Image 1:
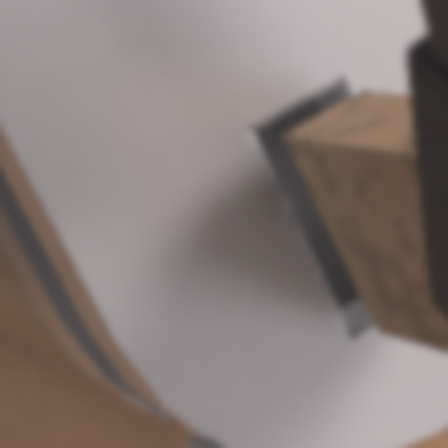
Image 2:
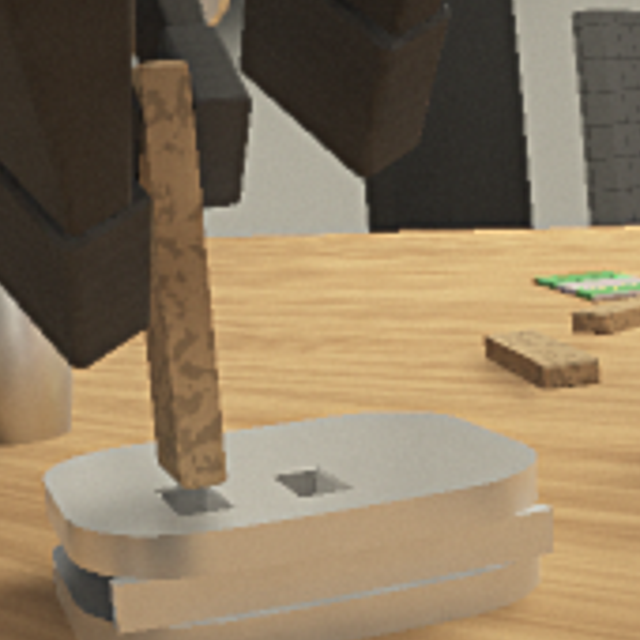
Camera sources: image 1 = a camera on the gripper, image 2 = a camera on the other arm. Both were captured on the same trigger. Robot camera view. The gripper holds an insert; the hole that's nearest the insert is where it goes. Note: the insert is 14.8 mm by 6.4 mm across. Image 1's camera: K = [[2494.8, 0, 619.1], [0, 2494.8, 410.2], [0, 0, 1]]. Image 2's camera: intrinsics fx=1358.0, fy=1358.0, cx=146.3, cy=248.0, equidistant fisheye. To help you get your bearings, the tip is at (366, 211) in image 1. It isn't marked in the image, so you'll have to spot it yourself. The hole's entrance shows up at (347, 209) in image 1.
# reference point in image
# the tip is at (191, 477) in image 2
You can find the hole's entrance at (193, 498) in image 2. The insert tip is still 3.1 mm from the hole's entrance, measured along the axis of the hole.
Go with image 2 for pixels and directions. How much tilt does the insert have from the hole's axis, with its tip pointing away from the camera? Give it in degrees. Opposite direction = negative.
0
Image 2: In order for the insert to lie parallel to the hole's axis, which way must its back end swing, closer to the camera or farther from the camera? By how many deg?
0°
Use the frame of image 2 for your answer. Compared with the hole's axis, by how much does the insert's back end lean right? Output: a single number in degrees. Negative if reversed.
0
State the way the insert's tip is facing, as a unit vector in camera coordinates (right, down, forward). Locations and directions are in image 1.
[-0.48, -0.15, 0.86]
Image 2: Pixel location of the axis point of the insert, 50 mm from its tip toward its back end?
(157, 114)
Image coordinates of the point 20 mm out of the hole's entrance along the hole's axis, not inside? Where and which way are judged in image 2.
(180, 357)
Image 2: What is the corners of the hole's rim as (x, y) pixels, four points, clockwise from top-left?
(158, 490), (203, 483), (230, 507), (182, 515)
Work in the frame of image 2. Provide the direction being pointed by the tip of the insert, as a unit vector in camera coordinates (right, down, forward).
[0.10, 0.99, 0.07]
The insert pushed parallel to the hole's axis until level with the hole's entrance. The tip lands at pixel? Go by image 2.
(193, 498)
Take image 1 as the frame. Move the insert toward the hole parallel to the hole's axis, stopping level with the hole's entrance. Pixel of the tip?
(348, 208)
